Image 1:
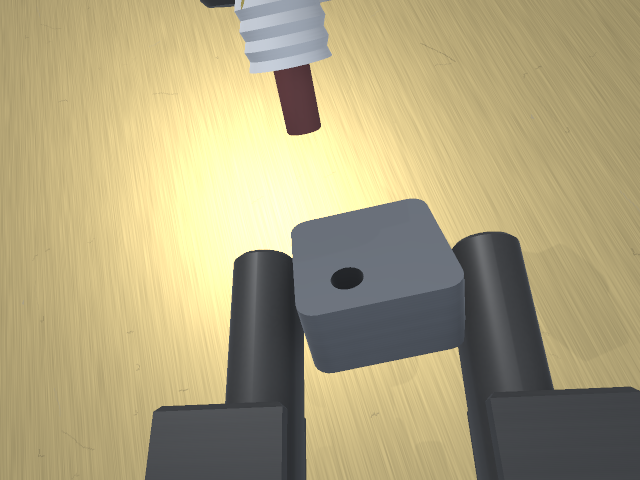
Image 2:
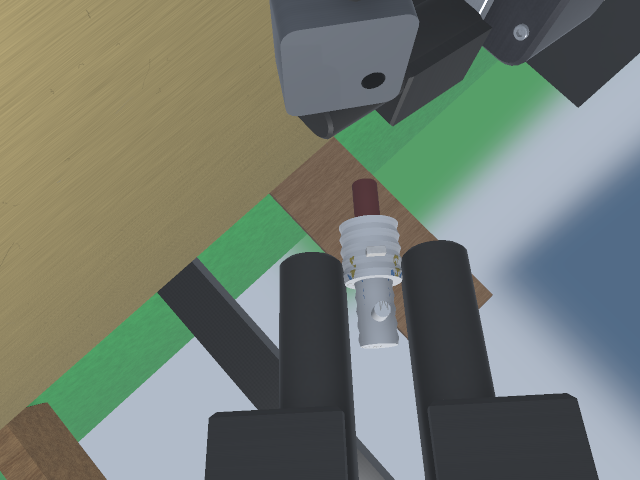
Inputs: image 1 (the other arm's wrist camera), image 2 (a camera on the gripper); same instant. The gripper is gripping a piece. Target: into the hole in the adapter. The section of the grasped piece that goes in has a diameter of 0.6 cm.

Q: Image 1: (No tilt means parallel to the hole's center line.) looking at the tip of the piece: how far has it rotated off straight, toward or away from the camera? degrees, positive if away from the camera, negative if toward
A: -9°
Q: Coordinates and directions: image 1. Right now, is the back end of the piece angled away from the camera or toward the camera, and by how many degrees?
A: Away from the camera, 9 degrees
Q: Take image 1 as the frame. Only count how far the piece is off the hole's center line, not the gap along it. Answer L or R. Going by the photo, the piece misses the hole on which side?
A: L
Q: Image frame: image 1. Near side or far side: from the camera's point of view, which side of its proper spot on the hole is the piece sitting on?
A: Far side
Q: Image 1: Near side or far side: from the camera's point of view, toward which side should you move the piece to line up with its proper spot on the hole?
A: Near side
